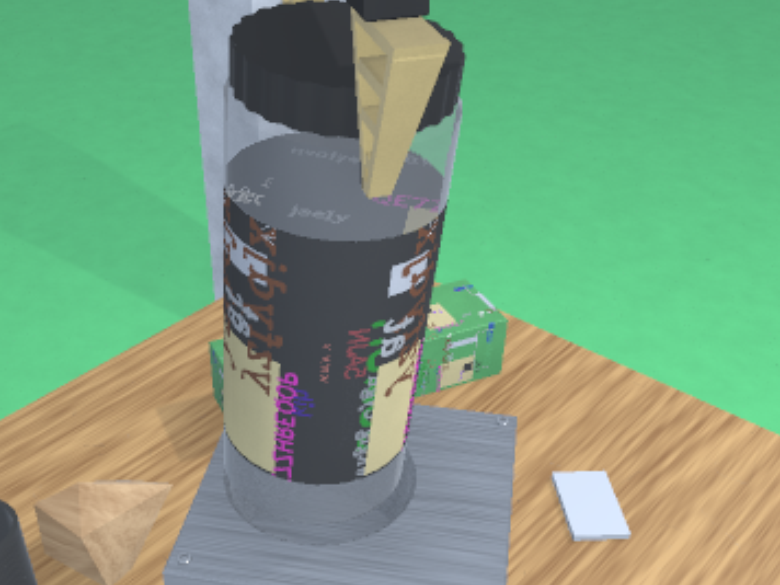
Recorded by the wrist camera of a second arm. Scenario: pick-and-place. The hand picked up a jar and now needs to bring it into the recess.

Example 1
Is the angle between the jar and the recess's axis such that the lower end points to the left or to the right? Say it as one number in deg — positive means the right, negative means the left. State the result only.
-4
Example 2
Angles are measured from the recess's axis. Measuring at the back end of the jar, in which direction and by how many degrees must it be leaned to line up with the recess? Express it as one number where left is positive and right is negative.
+4°
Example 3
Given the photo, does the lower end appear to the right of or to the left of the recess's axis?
left
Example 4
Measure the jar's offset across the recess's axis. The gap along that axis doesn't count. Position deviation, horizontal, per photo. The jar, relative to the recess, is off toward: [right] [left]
Left
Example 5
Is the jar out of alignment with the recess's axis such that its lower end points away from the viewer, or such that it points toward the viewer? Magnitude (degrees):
away, 2 deg
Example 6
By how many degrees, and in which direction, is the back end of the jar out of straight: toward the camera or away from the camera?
2°, toward the camera
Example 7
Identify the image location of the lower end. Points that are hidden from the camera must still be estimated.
[312, 460]
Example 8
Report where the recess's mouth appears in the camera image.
[320, 473]
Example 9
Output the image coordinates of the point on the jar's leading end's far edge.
[312, 405]
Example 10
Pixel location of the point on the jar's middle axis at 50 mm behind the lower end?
[322, 347]
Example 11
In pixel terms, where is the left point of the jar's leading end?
[229, 457]
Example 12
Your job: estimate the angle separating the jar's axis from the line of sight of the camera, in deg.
45 deg
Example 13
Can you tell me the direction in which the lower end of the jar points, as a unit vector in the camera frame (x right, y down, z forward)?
[-0.07, 0.76, 0.64]
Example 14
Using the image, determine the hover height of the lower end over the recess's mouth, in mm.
6.6 mm
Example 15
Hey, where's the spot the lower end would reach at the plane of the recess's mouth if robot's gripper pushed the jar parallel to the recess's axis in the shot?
[313, 474]
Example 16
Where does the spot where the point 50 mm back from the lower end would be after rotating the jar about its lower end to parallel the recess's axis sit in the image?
[310, 343]
